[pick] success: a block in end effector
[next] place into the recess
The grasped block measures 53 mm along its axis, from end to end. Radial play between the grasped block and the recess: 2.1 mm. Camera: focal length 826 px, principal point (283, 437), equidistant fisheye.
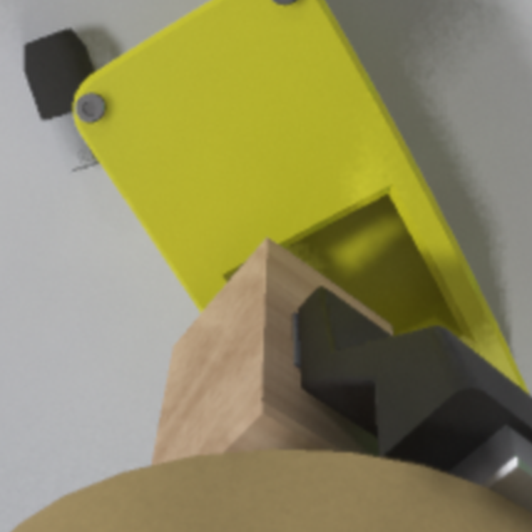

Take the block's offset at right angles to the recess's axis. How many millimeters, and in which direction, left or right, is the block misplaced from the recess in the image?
14.9 mm, left

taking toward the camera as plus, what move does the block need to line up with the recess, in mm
+2.8 mm

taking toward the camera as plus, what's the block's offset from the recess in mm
-2.8 mm

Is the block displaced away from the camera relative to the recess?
Yes

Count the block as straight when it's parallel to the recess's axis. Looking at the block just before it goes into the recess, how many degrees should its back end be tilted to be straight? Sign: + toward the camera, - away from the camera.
+9°

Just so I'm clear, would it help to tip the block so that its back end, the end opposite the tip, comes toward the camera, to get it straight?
Yes

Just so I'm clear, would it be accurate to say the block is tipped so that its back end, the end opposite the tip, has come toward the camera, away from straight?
No

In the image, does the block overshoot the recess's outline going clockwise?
No.

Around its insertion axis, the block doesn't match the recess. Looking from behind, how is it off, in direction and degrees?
Counter-clockwise by 21°
